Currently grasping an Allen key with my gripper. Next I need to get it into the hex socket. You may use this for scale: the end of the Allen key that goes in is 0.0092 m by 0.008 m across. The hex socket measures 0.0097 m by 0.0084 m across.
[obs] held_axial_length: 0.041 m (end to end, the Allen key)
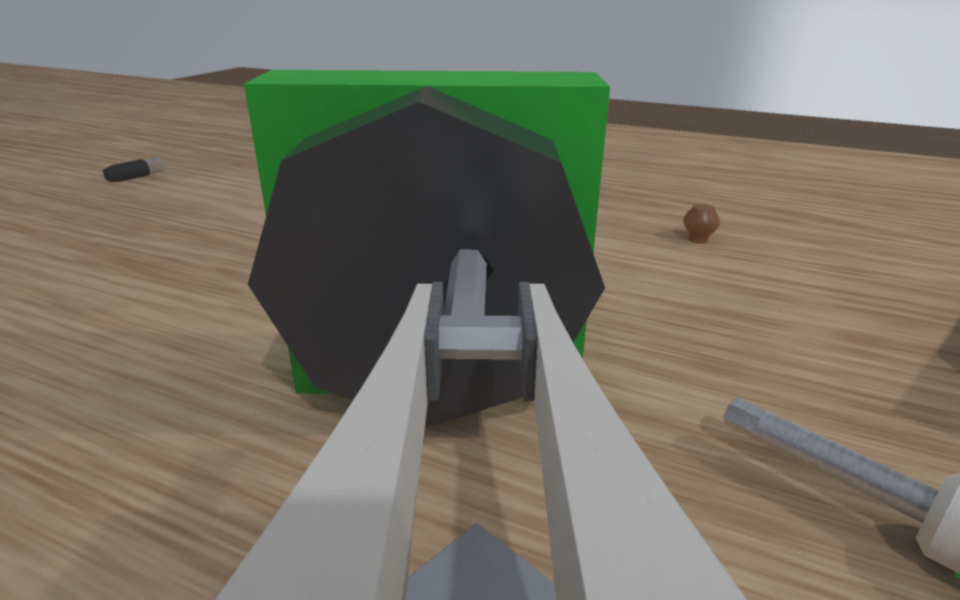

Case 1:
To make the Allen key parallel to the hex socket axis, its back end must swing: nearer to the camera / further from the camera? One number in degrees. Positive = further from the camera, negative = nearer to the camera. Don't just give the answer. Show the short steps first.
Tip at [468, 262]
30 mm back along its center line: [463, 322]
If it were straight, that would be at [465, 320]
The difference has a component of 1.9 px further from the camera
At about 3.9 px/mm, that's 1.9 / 3.9 = 0.5 mm
Its back end leans asin(0.5 / 30) = 1° that way, so its tip points nearer to the camera
So: -1
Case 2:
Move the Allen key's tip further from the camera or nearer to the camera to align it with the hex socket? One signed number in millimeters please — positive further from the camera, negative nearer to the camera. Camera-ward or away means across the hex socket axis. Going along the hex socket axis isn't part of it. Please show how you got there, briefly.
Tip at [468, 262], hex socket at [476, 270]
Gap along the axis ≈ 6.9 mm
Pushed straight in, it lands at [469, 251]
Its miss has a component of 18.1 px nearer to the camera
Scale that way ≈ 3.3 px/mm
Offset = 18.1 / 3.3 = 5.5 mm
So: 5.5
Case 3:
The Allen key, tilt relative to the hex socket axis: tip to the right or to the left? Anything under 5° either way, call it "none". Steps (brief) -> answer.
Tip at [468, 262]
30 mm back along its center line: [463, 322]
If it were straight, that would be at [465, 320]
The difference has a component of 2.1 px to the left
At about 4.53 px/mm, that's 2.1 / 4.53 = 0.5 mm
Its back end leans asin(0.5 / 30) = 1° that way, so its tip points to the right
So: none
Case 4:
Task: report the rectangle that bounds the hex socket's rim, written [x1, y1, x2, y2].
[460, 256, 493, 283]
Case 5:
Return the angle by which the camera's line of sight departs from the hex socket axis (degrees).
26°
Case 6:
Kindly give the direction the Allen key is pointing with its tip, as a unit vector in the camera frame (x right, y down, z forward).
[0.03, -0.49, 0.87]
